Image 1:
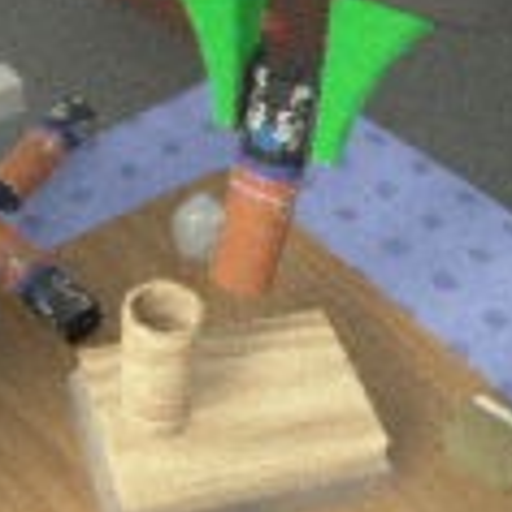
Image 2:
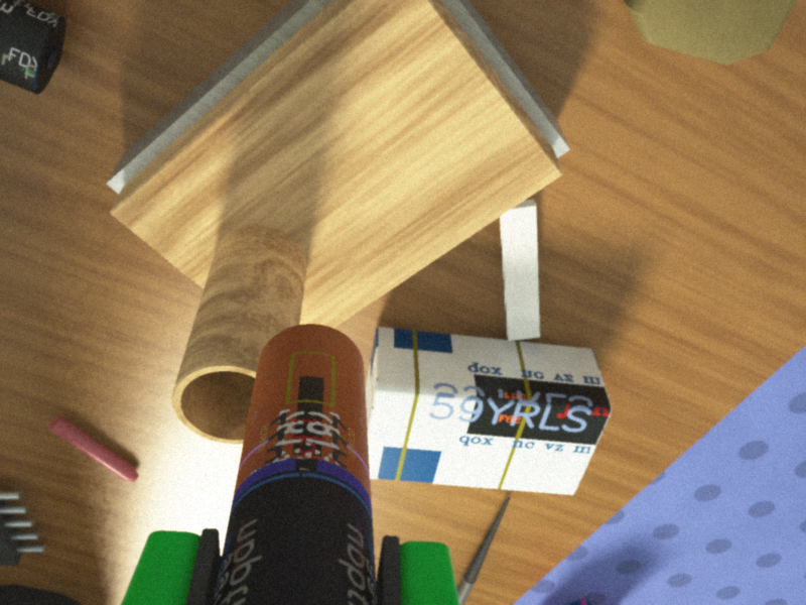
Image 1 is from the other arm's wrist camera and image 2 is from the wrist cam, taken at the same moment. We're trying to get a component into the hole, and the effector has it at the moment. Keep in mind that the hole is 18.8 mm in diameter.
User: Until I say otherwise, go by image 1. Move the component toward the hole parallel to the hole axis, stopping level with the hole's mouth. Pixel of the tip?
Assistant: (238, 293)

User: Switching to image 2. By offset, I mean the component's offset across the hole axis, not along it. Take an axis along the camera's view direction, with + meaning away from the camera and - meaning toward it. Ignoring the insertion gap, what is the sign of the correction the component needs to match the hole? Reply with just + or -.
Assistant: +

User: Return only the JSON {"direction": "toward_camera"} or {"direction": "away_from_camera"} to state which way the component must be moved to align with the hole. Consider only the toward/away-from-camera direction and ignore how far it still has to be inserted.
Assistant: {"direction": "away_from_camera"}

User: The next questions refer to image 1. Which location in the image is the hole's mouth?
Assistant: (163, 308)

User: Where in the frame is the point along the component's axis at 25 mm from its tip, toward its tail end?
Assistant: (260, 202)

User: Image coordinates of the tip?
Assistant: (241, 277)

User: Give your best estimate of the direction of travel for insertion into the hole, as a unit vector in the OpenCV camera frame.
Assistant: [0.02, 0.63, 0.78]

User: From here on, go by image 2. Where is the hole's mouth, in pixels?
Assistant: (230, 406)

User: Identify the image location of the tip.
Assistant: (311, 369)

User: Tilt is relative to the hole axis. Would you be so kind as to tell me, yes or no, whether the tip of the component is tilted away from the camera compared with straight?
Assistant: Yes

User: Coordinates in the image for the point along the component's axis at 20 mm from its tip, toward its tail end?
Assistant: (306, 438)

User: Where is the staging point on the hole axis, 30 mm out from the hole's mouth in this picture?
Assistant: (201, 541)

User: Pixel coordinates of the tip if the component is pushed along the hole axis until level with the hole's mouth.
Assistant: (313, 345)

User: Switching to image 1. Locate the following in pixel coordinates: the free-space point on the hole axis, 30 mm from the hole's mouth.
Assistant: (169, 228)

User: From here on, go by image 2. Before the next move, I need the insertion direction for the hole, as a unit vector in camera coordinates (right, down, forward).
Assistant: [-0.03, -0.61, 0.79]

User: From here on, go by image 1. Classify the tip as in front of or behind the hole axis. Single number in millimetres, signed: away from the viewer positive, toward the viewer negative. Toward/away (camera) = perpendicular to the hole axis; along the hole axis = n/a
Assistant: +10

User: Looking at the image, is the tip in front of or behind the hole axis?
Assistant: Behind

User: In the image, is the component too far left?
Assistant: No

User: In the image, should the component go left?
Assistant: Yes

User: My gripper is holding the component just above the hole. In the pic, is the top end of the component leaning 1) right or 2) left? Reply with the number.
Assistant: 1
